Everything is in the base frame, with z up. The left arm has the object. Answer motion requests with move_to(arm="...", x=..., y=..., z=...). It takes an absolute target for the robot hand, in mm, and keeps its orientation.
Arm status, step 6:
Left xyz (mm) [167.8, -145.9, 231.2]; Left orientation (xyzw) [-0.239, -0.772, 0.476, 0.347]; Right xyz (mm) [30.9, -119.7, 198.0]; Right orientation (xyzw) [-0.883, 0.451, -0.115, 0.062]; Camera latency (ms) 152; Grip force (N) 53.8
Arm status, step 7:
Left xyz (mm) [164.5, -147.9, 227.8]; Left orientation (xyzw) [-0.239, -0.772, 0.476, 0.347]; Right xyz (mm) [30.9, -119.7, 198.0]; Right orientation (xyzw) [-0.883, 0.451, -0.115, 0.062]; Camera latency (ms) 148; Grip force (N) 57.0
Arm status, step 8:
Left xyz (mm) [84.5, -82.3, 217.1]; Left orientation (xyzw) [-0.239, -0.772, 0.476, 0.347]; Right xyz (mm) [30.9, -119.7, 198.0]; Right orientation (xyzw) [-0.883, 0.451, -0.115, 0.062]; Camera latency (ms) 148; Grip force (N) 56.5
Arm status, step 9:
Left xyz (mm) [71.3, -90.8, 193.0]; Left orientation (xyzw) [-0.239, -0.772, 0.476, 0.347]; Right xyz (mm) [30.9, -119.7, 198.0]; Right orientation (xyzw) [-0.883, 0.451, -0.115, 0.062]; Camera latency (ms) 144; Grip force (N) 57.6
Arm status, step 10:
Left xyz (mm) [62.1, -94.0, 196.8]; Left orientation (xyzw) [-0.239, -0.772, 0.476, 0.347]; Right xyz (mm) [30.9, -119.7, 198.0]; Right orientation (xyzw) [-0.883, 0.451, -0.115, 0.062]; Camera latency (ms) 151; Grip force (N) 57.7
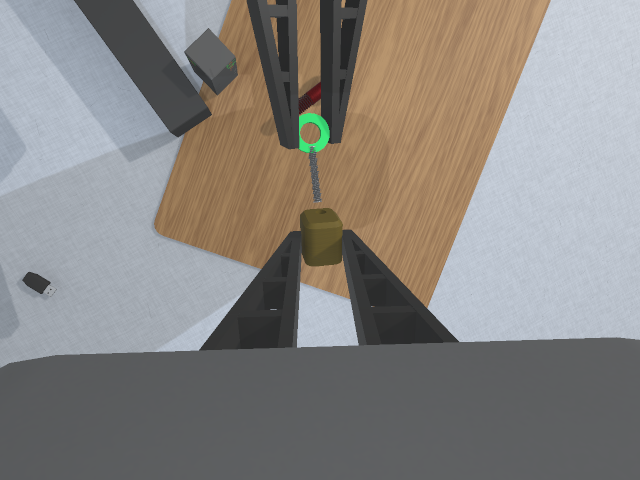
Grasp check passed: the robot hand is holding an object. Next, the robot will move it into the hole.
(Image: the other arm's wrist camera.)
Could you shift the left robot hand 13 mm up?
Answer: move_to(arm="left", x=62.1, y=-94.0, z=209.8)
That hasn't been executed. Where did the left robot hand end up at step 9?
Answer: [71.3, -90.8, 193.0]
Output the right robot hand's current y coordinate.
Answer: -119.7 mm
